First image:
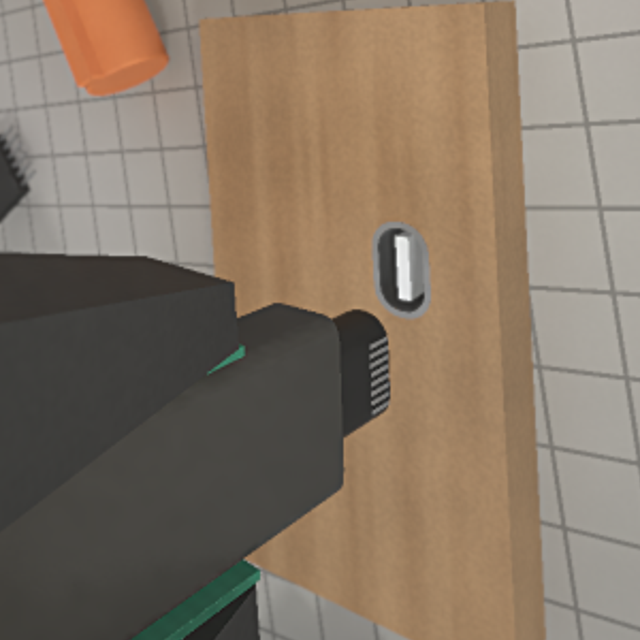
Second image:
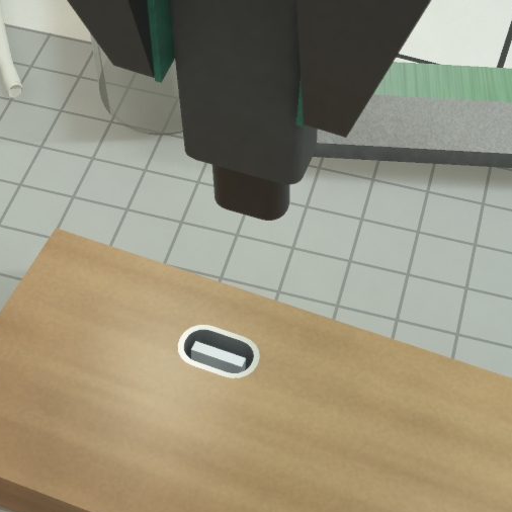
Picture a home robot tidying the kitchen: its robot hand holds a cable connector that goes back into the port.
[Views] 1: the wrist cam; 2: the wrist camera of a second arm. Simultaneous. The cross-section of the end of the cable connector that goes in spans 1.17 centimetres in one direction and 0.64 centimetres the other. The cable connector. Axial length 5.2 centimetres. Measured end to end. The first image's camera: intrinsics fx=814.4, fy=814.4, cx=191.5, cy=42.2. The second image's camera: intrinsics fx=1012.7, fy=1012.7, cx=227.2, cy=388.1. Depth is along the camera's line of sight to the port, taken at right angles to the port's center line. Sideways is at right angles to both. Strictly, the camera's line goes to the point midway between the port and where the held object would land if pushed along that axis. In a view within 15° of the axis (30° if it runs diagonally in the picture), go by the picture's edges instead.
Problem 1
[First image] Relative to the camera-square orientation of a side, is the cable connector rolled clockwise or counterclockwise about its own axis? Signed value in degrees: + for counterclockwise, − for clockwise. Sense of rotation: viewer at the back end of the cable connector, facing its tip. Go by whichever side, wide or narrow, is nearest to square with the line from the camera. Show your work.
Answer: Across its tip, its midline runs from (363, 309) to (367, 412)
Square to the camera, that would run from (339, 312) to (393, 412)
So it's rolled about 35° clockwise
=> -35

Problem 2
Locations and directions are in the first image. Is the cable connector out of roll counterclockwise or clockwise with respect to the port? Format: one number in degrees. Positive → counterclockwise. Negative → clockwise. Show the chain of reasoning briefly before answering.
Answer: Across its tip, its midline runs from (363, 309) to (367, 412)
Matched to the port, that would run from (363, 309) to (367, 412)
So it's rolled about 0°
=> 0

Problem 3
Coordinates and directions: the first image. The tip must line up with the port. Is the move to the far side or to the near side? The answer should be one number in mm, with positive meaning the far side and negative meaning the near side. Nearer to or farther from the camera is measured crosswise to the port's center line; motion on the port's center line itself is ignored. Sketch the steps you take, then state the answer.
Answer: The first image: tip at (365, 361), port at (400, 269)
The second image: tip at (251, 200), port at (218, 351)
Let g be the gap along the axis, d the offset away from the first image's camera, and s the offset downward in the first image
s ≈ 6.7 mm
In the first image it looks 8.9 mm out along the axis: 0.53 g + 0.84 d - 0.04 s = 8.9
In the second image it looks 23.2 mm out along the axis: 0.58 g - 0.78 d + 0.24 s = 23.2
Solving: g = 28.1 mm, d = -6.8 mm
=> 6.8

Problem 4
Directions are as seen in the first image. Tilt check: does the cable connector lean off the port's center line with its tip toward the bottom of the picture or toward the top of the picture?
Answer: down

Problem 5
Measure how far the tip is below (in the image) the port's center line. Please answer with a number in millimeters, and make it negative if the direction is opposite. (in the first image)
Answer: 6.7

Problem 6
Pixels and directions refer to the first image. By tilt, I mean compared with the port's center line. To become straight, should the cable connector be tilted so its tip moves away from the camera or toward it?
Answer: It should be tilted so its tip moves away from the camera.

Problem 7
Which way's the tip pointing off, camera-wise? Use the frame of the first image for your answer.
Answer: Toward the camera.
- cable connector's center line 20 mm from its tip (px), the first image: (248, 424)
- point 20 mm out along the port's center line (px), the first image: (329, 313)
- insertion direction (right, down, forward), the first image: [0.65, -0.07, 0.76]
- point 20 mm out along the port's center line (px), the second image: (221, 277)
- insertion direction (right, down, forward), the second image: [-0.03, 0.54, 0.84]
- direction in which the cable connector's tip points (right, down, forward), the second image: [0.04, 0.50, 0.87]
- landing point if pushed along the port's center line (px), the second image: (244, 311)
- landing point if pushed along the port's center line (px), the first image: (465, 288)

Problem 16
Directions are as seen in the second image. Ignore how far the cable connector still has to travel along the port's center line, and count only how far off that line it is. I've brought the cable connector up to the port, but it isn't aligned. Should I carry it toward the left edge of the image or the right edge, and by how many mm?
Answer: The left edge, 4.1 mm
